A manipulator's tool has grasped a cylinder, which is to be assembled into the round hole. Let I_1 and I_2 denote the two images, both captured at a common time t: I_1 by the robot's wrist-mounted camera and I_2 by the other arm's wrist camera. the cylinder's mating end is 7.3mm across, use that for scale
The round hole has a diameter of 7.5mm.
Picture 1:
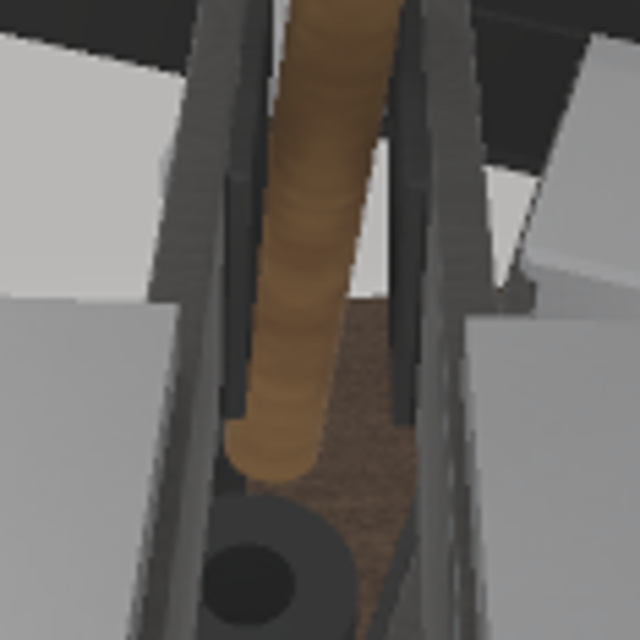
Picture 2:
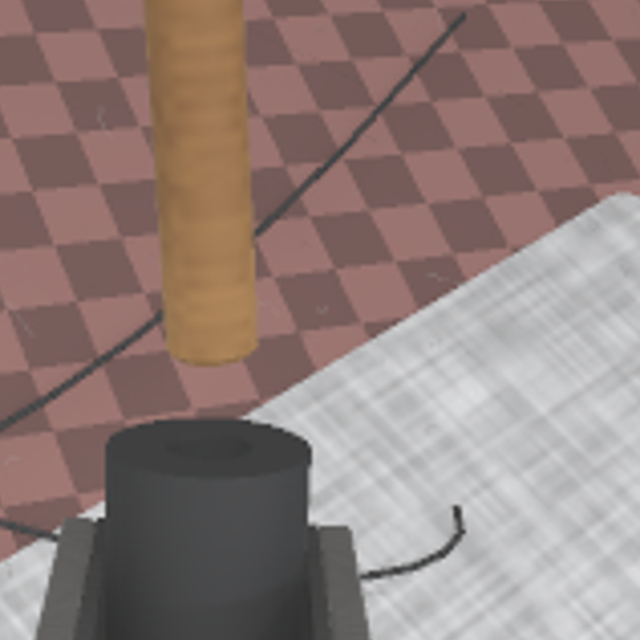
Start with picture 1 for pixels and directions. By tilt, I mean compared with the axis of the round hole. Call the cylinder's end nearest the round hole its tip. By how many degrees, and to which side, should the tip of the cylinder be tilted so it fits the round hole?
6° to the right
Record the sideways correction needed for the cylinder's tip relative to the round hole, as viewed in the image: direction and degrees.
Right, 6°
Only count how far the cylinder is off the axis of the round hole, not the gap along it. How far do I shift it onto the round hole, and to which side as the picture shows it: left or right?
2 mm to the left
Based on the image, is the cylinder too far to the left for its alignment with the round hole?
No
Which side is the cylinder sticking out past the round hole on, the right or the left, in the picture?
right
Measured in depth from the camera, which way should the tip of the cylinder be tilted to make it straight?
Away from the camera
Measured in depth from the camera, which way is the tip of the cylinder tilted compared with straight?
Toward the camera
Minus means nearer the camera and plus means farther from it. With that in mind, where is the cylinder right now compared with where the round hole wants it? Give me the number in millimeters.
+6 mm
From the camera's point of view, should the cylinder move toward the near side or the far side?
Toward the near side.
